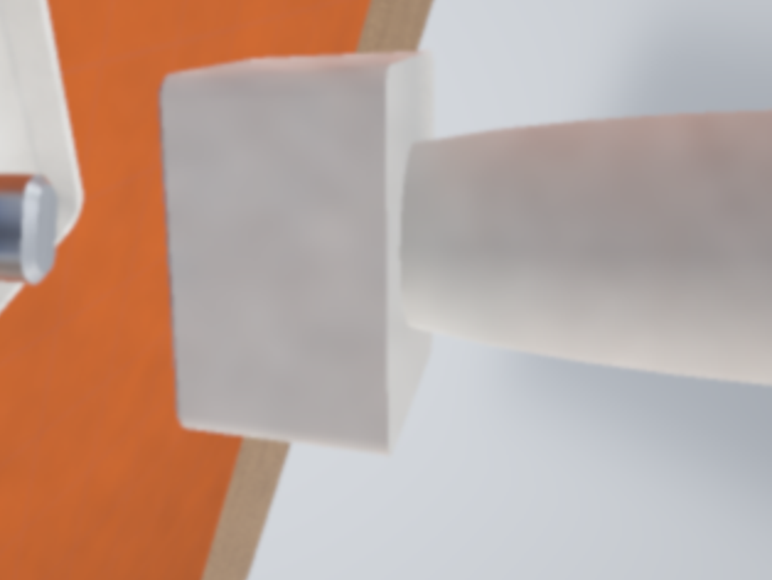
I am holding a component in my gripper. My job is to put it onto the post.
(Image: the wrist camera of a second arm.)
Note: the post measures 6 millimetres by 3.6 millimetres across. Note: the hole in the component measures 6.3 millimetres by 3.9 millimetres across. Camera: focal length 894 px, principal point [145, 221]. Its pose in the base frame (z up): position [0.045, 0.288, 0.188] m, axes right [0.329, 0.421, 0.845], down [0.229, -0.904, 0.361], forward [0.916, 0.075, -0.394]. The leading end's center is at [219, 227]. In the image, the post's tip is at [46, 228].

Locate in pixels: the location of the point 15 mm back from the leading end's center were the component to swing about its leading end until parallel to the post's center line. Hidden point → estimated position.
[511, 237]

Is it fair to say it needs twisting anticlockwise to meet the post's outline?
No

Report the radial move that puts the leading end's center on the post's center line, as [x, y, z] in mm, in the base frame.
[-3.9, -1.2, 0.4]

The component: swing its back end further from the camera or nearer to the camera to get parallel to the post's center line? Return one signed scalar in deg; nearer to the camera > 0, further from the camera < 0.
-4.5

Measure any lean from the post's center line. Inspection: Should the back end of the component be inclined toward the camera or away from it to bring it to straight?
The back end should be inclined 4.5° away from the camera.

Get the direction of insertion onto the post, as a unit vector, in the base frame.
[0.00, -0.34, -0.94]

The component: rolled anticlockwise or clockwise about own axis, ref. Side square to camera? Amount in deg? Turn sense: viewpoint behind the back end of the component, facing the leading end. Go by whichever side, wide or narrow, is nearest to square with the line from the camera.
anticlockwise, 13.5°

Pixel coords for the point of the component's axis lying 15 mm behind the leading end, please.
[511, 238]

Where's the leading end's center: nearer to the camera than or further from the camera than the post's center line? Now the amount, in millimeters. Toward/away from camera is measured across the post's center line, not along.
further, 4.1 mm

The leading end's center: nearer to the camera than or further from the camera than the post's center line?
further

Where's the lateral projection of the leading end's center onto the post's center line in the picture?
[197, 234]

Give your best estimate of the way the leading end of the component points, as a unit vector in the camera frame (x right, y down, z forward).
[-0.91, -0.03, 0.42]

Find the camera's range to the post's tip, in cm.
4.9 cm

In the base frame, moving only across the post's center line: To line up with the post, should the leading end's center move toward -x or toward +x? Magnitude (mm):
-x, 3.9 mm

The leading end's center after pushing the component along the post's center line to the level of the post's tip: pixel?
[78, 222]

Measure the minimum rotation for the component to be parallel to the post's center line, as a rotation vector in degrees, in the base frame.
[-1, 4, -1]
